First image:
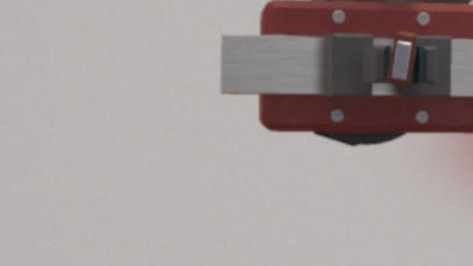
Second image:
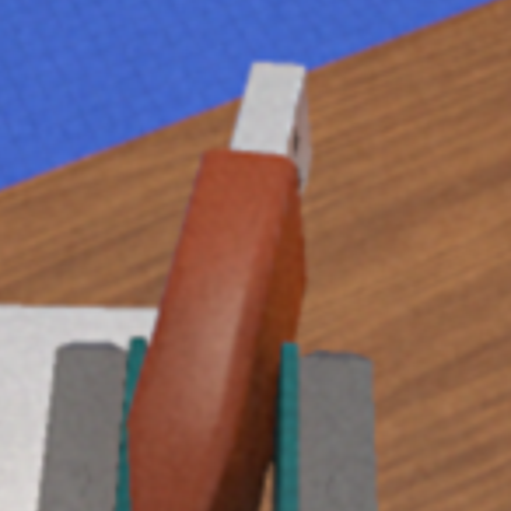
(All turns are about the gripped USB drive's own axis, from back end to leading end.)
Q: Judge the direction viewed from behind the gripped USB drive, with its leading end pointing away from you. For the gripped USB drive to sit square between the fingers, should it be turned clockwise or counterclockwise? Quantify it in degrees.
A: clockwise, 7.4°
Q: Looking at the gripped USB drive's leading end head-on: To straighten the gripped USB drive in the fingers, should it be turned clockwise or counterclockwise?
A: counterclockwise
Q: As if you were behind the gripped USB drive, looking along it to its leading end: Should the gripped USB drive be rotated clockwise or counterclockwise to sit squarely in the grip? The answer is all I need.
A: clockwise
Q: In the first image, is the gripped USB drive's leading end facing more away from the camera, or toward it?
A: toward
